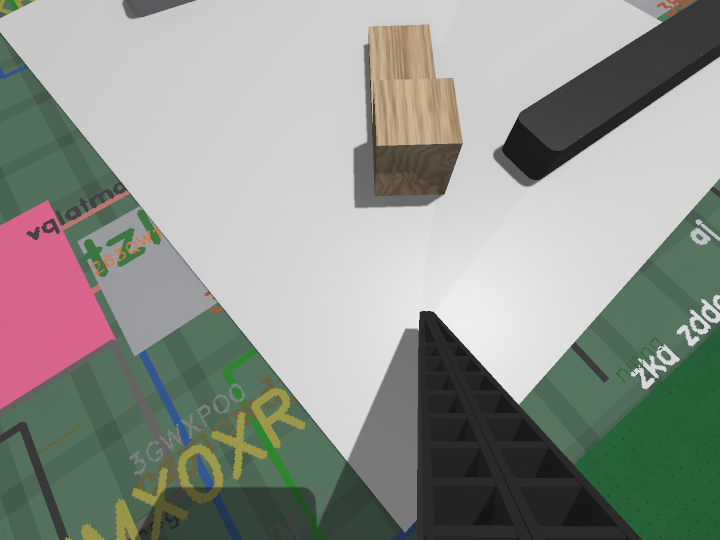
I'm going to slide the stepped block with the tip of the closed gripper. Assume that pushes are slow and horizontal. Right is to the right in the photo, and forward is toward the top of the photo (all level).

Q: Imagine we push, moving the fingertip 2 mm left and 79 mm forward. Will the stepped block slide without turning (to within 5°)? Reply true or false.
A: true

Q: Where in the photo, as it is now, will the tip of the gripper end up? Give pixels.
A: [410, 158]

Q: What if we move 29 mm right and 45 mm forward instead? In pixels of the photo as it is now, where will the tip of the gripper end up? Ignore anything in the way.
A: [487, 221]

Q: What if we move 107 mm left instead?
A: [152, 326]
